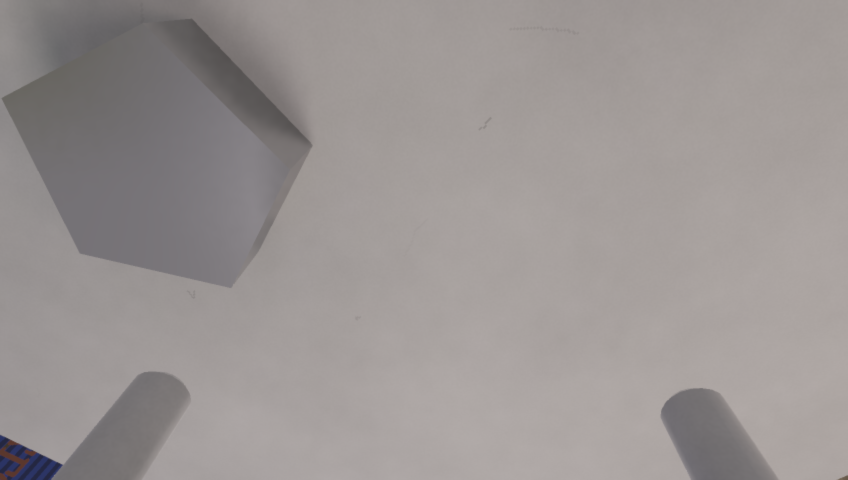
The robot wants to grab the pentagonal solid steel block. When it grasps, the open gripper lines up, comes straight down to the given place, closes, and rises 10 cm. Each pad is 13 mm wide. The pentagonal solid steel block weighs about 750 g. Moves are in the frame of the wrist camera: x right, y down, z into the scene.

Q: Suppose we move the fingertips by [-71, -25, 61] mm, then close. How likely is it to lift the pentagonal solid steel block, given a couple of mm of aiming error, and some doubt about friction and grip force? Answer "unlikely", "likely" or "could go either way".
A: unlikely
